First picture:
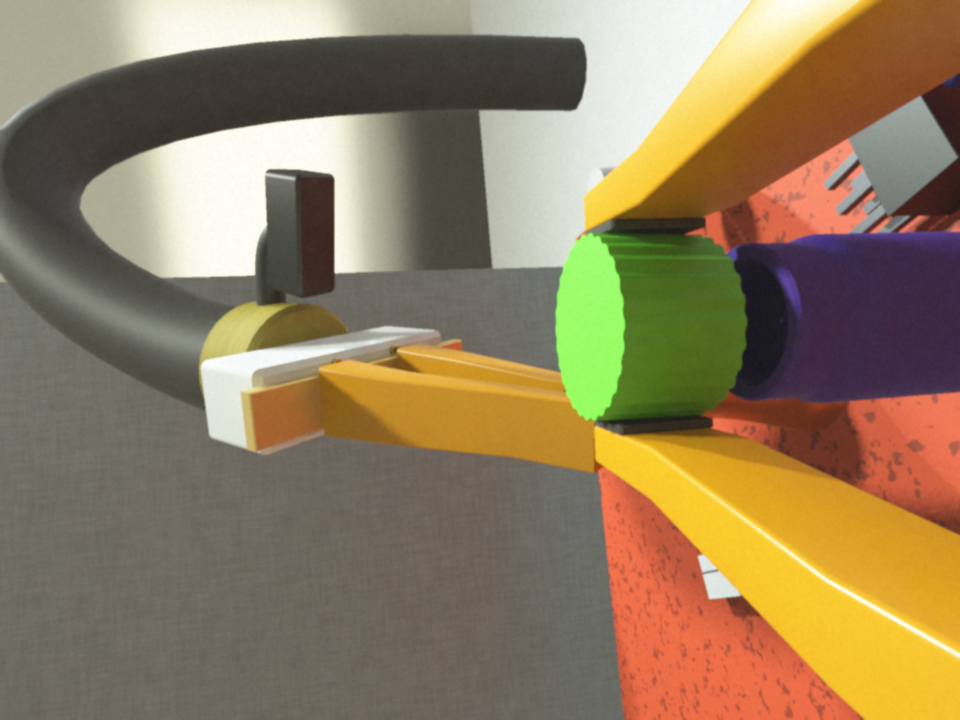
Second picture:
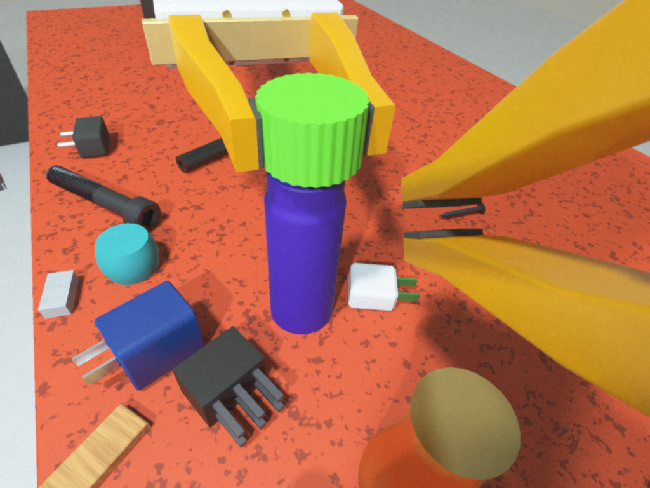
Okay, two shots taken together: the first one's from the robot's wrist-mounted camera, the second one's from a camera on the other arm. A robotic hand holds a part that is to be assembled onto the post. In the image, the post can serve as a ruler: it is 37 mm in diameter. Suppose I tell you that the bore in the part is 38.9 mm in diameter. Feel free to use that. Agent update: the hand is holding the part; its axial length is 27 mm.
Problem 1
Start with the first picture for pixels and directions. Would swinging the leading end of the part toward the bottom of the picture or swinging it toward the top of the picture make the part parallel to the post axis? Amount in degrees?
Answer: 1 degree up

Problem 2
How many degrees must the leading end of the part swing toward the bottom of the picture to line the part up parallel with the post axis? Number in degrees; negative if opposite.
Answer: -1

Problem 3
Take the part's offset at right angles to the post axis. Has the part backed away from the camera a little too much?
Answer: Yes

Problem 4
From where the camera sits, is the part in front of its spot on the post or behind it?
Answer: behind
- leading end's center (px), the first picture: [690, 325]
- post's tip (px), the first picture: [742, 322]
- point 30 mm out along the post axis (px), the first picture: [623, 328]
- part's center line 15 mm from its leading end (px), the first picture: [633, 326]
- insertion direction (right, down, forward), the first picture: [0.98, -0.06, 0.19]
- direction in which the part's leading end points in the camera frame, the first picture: [0.98, -0.03, 0.19]
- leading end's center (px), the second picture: [311, 156]
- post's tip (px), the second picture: [306, 166]
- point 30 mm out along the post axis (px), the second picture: [308, 104]
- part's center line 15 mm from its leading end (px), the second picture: [312, 125]
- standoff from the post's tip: 9.5 mm
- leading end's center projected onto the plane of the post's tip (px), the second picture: [311, 175]
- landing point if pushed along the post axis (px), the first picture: [725, 323]
